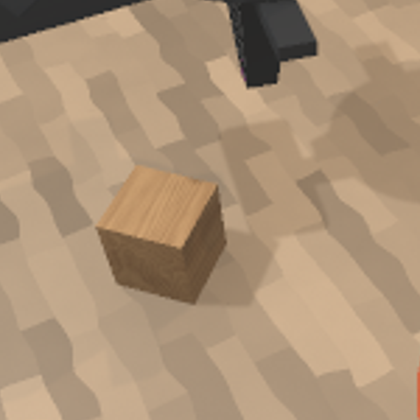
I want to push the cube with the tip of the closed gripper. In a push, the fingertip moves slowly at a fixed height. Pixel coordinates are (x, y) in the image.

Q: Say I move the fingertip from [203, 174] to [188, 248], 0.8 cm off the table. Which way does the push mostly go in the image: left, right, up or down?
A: down

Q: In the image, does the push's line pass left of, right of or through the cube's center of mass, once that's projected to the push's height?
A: Right of it

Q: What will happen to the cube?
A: It slides, and turns clockwise by about 35° (seen from above).
